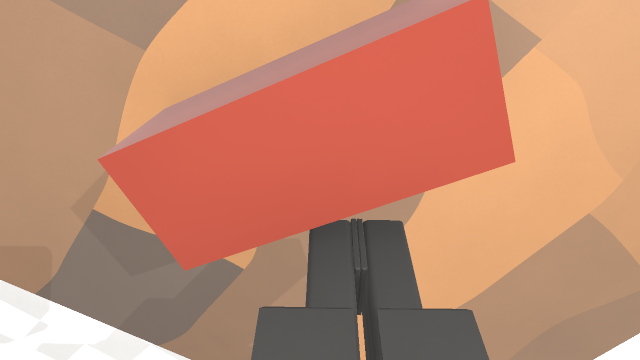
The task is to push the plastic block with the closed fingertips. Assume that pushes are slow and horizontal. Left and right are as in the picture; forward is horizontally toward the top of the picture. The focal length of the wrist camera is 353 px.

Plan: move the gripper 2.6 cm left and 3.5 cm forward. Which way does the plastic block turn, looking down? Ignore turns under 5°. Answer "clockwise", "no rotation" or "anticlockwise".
clockwise

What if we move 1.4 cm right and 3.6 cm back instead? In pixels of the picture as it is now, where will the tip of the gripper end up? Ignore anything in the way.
(387, 317)
